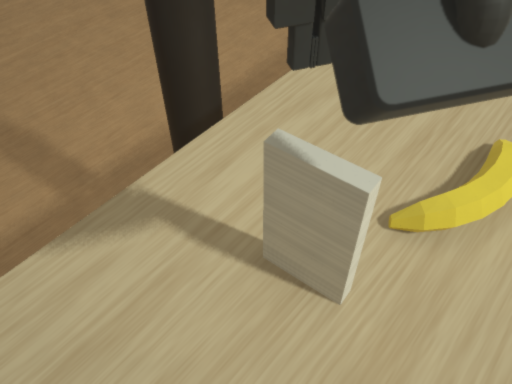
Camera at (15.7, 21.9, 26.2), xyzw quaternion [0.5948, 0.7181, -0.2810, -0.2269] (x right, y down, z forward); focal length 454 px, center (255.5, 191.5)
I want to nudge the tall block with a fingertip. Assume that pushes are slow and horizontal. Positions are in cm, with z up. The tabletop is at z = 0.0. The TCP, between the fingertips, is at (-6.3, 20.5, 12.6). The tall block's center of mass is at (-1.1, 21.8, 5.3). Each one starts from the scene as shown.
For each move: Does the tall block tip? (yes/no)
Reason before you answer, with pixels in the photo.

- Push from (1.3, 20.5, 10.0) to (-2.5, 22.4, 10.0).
Center of mass: (311, 224)
Path: (287, 197) to (333, 149)
The push is 10.0 cm up, and the edge of the base is 0.7 cm past the center of mass.
Tipping takes table friction over about 0.1, and most tables have more.
Answer: yes

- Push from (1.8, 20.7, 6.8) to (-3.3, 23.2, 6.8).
Center of mass: (311, 224)
Path: (287, 245) to (342, 182)
The push is 6.8 cm up, and the edge of the base is 0.7 cm past the center of mass.
Tipping takes table friction over about 0.1, and most tables have more.
Answer: yes
